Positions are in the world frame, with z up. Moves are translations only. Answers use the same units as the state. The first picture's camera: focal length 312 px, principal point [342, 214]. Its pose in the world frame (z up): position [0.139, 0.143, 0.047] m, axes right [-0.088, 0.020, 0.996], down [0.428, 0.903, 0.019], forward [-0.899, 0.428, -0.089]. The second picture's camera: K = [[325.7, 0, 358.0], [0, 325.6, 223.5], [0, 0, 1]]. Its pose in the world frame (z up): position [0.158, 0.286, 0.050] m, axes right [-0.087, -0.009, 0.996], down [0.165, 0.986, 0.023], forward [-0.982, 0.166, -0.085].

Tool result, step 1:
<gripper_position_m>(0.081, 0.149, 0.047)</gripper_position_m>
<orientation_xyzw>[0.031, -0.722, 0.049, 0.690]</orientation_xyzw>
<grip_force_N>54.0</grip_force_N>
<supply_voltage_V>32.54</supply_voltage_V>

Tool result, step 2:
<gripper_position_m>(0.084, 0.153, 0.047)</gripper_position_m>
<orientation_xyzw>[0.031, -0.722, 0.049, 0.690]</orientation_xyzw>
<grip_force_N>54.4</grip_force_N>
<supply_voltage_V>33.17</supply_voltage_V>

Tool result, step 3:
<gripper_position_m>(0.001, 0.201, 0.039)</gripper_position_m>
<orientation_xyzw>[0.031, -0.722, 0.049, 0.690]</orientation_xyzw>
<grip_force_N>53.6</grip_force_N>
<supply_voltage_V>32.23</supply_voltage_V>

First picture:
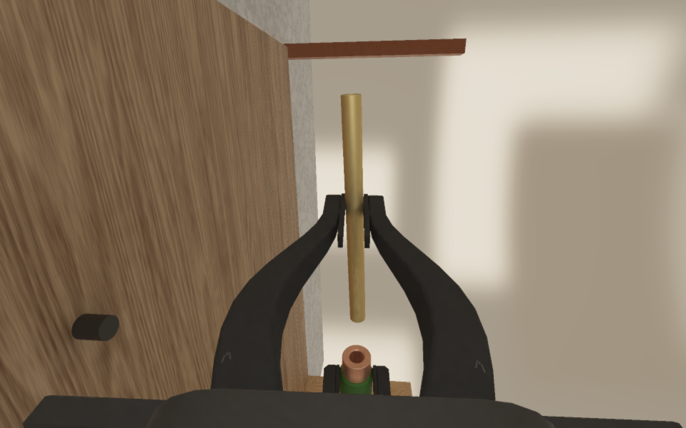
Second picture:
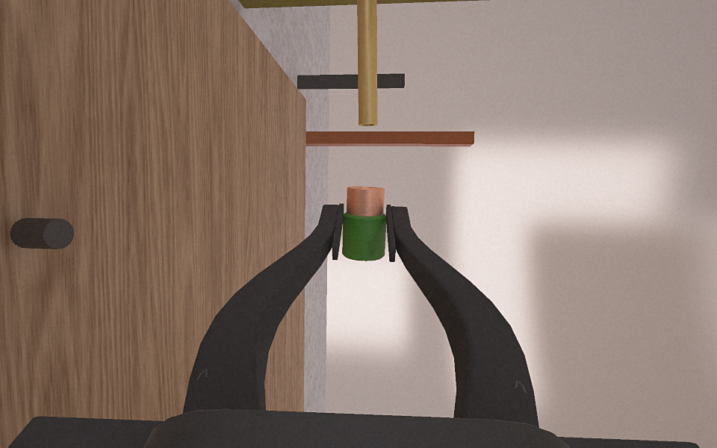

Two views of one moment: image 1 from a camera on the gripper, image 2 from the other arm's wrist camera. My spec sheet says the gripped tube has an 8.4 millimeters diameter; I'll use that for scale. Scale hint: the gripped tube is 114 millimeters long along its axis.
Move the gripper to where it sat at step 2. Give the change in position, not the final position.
(0.083, -0.048, 0.008)
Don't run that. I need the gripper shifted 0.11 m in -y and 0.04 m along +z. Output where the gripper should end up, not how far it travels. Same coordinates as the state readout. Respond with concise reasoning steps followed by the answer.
Now at (0.001, 0.201, 0.039)
Move by (0.000, -0.110, 0.040)
x: 0.001 + 0.000 = 0.001
y: 0.201 - 0.110 = 0.091
z: 0.039 + 0.040 = 0.079
Answer: (0.001, 0.091, 0.079)
